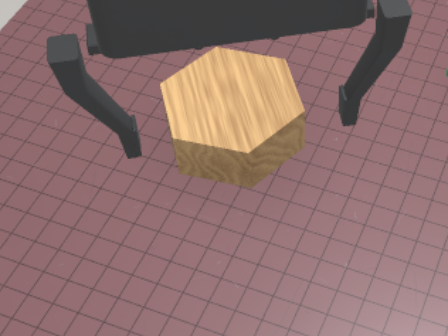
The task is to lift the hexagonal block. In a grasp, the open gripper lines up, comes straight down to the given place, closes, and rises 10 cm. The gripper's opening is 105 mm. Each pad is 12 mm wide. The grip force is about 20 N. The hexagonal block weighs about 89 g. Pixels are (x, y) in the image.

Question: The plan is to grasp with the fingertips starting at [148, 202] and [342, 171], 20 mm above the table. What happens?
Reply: The fingers miss it, and close on air.
